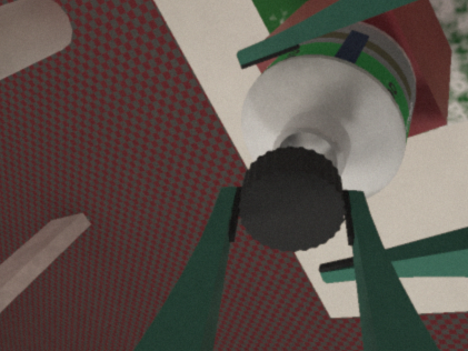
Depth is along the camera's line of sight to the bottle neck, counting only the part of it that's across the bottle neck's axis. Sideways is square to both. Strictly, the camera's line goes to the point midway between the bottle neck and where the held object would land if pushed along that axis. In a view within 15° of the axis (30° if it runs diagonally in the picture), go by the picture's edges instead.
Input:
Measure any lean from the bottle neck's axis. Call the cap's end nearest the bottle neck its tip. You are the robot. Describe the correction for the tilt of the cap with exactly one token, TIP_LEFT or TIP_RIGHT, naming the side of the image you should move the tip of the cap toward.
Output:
TIP_RIGHT
